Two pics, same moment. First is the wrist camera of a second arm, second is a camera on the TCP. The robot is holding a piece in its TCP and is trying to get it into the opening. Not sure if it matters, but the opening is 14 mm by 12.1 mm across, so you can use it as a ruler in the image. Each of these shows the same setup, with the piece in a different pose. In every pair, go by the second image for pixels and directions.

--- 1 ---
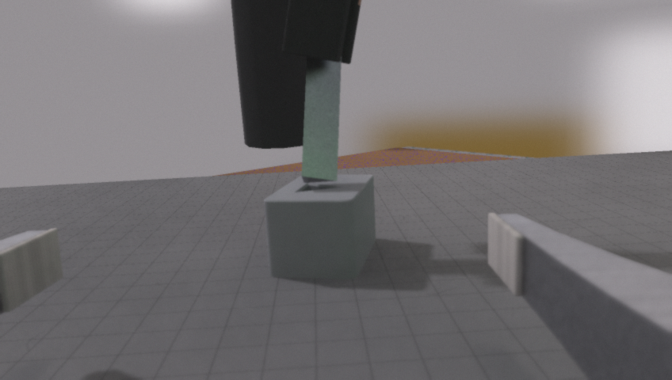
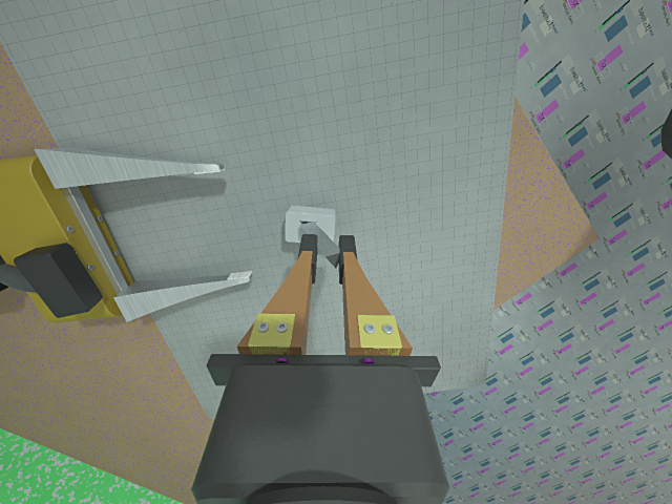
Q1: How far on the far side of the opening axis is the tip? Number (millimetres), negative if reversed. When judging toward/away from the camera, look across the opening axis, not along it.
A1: 0.0
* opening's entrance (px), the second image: [307, 226]

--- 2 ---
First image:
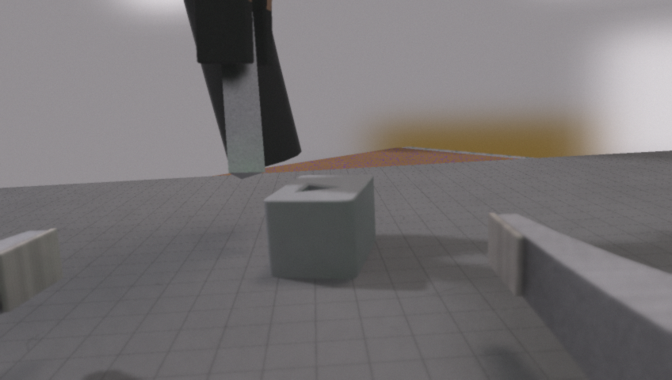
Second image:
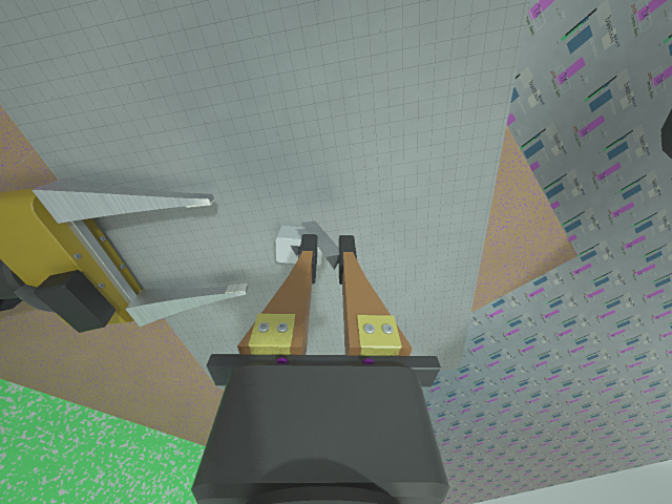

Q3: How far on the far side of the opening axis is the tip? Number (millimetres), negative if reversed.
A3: -29.1
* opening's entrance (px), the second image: [296, 249]

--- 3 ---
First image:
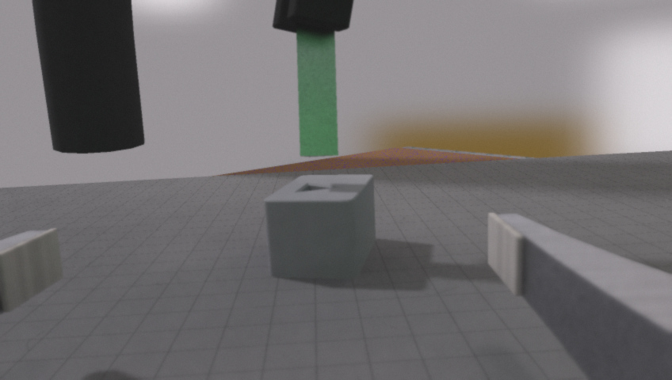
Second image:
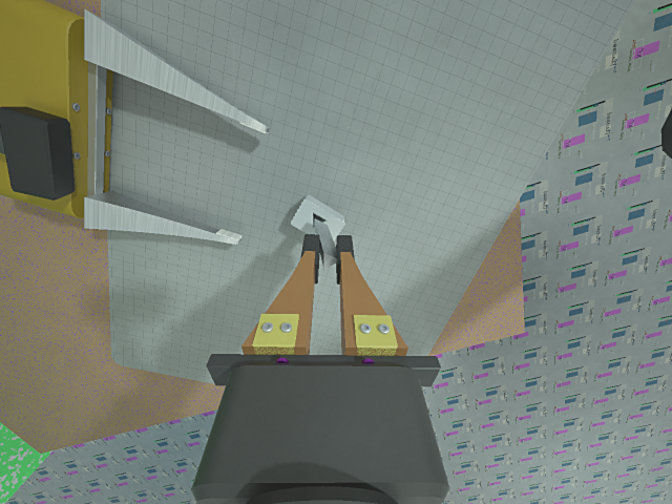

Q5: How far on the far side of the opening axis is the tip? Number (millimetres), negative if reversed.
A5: 1.1
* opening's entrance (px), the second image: [317, 220]
